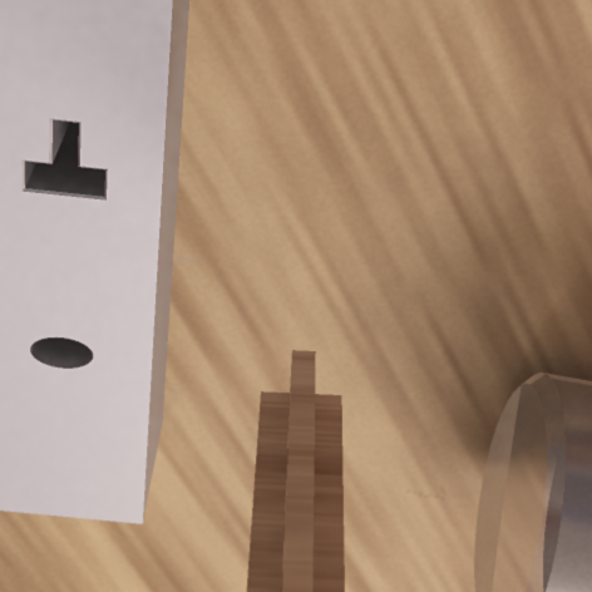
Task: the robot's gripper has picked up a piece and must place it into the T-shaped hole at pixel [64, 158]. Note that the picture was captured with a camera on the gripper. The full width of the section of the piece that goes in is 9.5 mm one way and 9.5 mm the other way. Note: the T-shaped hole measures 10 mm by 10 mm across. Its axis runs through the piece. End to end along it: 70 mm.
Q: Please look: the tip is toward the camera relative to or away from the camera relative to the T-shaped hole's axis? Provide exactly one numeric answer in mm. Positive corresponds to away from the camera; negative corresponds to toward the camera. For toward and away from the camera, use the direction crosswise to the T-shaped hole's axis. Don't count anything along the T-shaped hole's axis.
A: 11.0
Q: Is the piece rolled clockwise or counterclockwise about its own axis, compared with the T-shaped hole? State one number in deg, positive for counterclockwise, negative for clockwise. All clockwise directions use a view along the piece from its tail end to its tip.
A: 3
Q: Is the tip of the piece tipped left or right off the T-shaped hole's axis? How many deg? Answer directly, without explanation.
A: left, 1 degree
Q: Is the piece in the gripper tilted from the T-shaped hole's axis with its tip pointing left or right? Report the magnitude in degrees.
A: left, 1 degree
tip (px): x=302, y=382
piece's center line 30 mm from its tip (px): x=296, y=568
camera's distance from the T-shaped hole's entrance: 16.6 cm
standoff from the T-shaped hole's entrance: 20.7 mm
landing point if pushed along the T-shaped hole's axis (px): x=307, y=285
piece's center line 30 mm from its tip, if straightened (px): x=291, y=569
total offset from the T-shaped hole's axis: 35.0 mm
